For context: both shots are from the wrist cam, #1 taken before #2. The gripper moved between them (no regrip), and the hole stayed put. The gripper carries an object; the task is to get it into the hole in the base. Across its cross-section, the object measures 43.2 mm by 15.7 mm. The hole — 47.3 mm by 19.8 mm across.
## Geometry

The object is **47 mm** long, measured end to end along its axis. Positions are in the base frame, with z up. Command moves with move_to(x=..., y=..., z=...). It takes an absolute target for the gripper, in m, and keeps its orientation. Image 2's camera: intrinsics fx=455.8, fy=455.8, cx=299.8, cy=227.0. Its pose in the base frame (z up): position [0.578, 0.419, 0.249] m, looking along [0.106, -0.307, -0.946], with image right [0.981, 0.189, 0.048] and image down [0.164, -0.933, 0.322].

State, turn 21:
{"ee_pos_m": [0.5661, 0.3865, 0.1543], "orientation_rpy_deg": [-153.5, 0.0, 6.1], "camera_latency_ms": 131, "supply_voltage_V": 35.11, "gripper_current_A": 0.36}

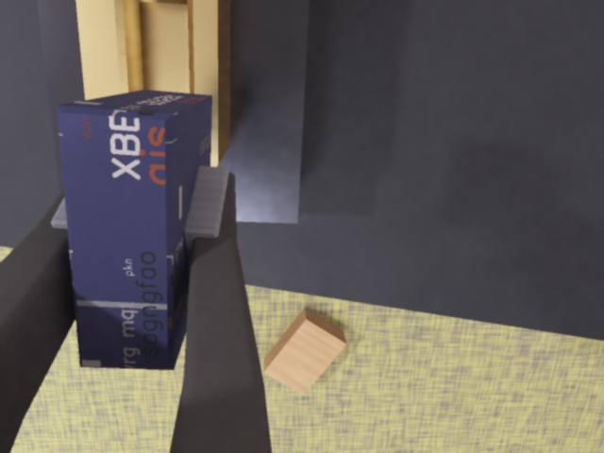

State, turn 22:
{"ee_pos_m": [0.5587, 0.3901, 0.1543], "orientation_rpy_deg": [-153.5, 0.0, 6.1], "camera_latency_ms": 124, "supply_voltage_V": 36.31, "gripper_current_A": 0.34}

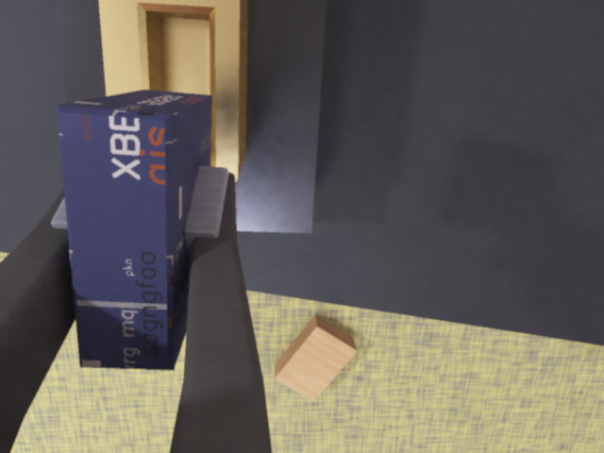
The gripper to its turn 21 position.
move_to(x=0.5661, y=0.3865, z=0.1543)
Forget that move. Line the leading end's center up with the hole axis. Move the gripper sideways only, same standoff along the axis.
move_to(x=0.5479, y=0.4084, z=0.1543)
